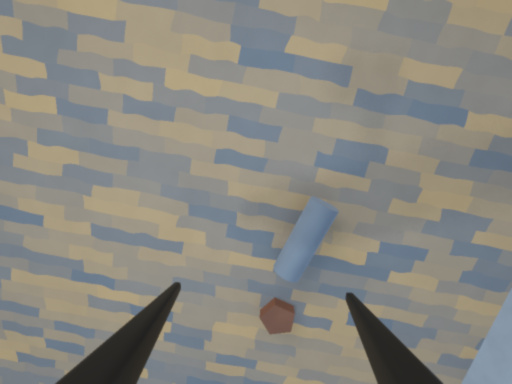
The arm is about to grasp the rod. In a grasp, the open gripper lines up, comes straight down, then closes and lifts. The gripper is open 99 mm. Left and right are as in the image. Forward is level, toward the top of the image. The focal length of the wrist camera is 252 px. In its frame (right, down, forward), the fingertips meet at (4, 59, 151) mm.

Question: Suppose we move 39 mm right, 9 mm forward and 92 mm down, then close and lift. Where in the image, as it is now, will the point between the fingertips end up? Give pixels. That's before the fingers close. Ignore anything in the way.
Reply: (305, 221)

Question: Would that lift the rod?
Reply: Yes

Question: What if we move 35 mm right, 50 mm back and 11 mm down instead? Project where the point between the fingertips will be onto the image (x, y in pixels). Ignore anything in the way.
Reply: (313, 345)

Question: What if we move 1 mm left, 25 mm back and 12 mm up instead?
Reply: (259, 342)

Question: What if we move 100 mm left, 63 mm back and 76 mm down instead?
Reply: (160, 294)

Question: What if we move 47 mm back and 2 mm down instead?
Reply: (261, 352)

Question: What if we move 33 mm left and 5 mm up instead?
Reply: (205, 294)

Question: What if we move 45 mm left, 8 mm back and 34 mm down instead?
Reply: (203, 269)
